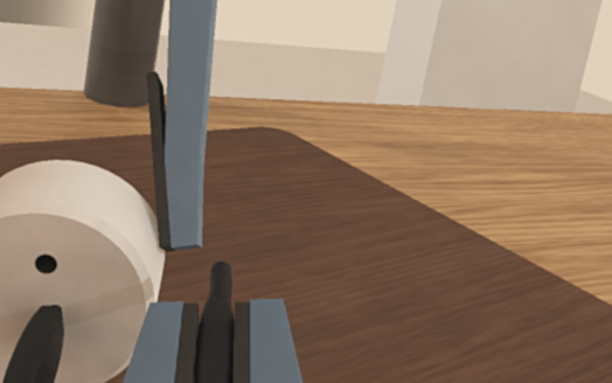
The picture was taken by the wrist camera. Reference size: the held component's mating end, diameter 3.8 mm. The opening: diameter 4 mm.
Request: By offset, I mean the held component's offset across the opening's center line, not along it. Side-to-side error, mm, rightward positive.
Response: 30 mm

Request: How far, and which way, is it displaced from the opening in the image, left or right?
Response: 30 mm right

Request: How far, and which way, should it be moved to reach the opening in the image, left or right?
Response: 30 mm left

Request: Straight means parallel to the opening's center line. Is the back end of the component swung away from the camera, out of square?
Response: Yes

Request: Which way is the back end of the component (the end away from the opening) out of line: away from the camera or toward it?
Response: Away from the camera

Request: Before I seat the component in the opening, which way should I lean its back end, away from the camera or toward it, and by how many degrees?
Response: Toward the camera, by 2 degrees.
